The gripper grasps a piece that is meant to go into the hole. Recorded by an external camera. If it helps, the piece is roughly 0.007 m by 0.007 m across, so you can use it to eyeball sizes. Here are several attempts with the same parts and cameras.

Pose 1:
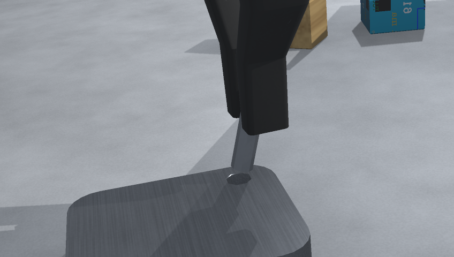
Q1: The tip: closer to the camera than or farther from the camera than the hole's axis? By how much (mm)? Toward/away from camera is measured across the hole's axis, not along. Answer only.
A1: Farther, 1.7 mm
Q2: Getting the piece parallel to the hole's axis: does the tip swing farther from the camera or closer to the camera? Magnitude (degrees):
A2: Farther, 4 deg
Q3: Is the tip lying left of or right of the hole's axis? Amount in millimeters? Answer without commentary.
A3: Right, 1.4 mm

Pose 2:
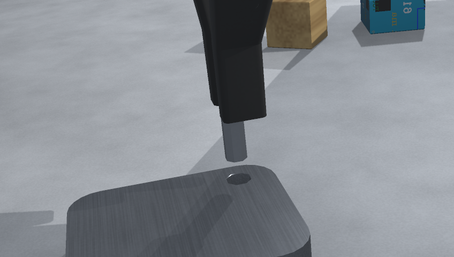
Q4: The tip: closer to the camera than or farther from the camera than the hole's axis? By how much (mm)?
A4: 0.0 mm
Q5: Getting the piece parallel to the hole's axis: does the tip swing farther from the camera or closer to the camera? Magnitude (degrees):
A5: 0 deg
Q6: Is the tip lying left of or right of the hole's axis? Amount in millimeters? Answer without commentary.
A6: 0.0 mm

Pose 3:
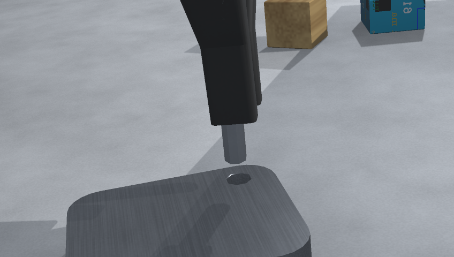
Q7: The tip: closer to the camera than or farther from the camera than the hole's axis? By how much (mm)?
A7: Closer, 3.0 mm
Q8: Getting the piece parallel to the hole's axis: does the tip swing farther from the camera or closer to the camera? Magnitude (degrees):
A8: Closer, 6 deg
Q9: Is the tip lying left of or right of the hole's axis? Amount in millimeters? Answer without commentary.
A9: Left, 0.2 mm

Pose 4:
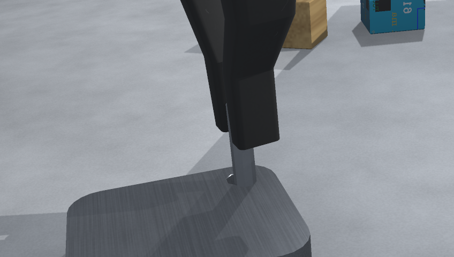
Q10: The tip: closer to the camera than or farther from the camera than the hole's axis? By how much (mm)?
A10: Closer, 3.0 mm
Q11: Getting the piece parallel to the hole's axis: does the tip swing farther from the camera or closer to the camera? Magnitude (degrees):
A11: 0 deg
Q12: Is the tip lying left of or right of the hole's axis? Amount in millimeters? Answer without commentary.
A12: Right, 2.2 mm

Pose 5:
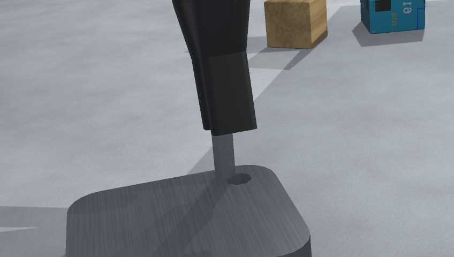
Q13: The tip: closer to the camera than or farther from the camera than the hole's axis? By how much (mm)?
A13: Farther, 3.1 mm
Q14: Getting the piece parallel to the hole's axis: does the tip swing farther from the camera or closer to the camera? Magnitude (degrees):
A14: Closer, 10 deg
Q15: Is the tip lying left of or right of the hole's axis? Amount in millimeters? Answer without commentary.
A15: Left, 4.3 mm

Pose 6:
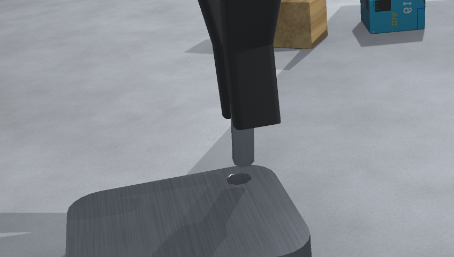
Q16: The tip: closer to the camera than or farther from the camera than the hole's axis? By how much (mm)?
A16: Farther, 1.9 mm
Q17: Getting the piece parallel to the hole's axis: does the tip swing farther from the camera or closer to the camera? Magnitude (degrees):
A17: Closer, 17 deg
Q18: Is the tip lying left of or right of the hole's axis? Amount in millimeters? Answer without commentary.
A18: Right, 2.3 mm

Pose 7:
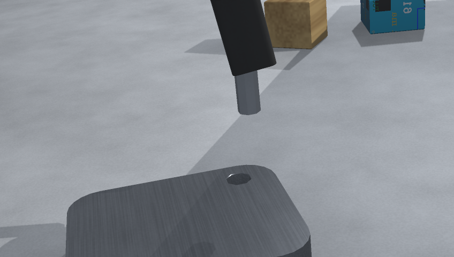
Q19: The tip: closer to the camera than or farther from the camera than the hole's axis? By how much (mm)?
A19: Farther, 0.8 mm
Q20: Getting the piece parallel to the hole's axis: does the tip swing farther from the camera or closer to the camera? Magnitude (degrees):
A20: 0 deg
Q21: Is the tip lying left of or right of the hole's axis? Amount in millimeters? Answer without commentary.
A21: Right, 5.9 mm
